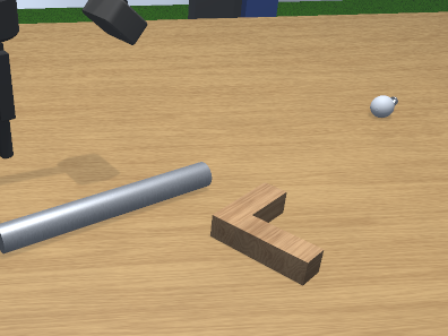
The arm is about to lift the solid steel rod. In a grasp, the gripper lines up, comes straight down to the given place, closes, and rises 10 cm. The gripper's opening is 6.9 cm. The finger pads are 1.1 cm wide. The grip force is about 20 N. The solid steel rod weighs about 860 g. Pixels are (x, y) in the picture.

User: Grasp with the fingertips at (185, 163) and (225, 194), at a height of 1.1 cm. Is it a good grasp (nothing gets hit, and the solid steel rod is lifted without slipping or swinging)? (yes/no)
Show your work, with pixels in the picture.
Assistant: Way in: clear.
The fingers overlap it by 1.4 cm from their tips.
Width at the pads: 2.5 cm
Once gripped, the pads press on it head-on.
Weight: about 860 g
Center of mass: (110, 204), 10.6 cm horizontally from the middle of where it's gripped
That's more twist than the pads can resist.
Answer: no
